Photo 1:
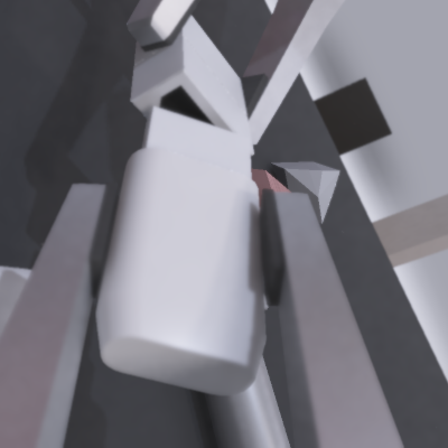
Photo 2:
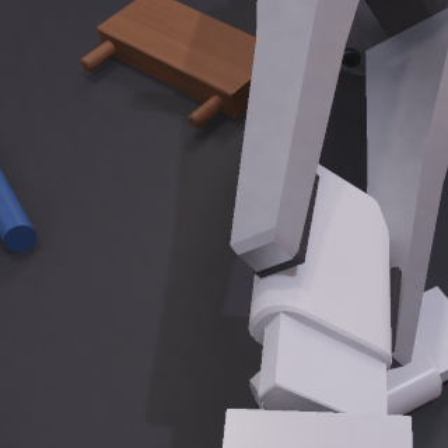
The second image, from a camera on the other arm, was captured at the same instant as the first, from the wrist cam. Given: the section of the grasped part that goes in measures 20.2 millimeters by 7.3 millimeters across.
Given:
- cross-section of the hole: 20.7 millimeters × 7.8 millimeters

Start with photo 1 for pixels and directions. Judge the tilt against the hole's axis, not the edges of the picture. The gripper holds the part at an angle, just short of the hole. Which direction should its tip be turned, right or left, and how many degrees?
Left, 4.8 degrees

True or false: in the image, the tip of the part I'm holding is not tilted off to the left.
True

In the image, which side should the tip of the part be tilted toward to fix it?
Left

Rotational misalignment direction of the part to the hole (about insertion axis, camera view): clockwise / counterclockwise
counterclockwise

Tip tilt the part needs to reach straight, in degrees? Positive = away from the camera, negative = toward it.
+2.9°
